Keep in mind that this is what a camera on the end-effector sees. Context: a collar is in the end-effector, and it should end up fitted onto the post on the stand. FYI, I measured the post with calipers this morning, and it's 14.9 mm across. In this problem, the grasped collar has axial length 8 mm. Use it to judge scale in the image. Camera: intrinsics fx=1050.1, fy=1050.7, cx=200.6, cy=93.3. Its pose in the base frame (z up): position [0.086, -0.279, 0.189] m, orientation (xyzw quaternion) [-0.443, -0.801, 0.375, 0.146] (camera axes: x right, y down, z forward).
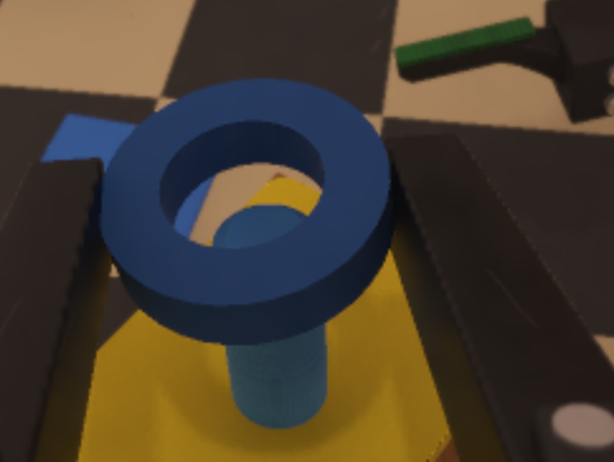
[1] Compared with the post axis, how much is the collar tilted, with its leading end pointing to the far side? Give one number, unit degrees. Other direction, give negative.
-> 1

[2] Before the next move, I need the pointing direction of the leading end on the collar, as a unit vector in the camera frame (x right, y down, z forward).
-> [0.19, 0.71, 0.68]

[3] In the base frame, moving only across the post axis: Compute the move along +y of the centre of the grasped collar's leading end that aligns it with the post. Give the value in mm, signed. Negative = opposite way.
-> 0.7

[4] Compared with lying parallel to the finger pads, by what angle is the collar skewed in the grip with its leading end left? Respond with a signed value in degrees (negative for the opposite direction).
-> -7

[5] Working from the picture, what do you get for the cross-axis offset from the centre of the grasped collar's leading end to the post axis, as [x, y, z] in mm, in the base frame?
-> [-2.0, 0.7, 0.0]

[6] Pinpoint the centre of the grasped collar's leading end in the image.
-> (251, 223)

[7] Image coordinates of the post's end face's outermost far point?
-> (263, 205)

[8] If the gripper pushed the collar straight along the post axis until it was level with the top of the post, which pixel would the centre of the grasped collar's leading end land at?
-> (253, 244)

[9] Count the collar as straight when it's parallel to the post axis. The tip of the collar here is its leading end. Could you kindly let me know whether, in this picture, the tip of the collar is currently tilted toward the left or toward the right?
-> The tip is tilted toward the right.

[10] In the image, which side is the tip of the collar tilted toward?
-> Right

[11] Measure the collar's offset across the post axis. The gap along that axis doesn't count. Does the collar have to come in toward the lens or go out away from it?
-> out

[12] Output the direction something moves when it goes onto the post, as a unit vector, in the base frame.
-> [0.00, 0.00, -1.00]

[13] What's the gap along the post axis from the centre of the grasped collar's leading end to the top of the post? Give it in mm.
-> 4.2 mm

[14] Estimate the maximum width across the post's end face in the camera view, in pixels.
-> 83 px

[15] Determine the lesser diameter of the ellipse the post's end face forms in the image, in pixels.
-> 64 px

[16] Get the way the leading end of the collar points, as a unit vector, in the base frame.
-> [-0.07, 0.07, -1.00]

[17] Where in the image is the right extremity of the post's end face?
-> (307, 232)

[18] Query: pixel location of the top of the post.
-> (266, 236)
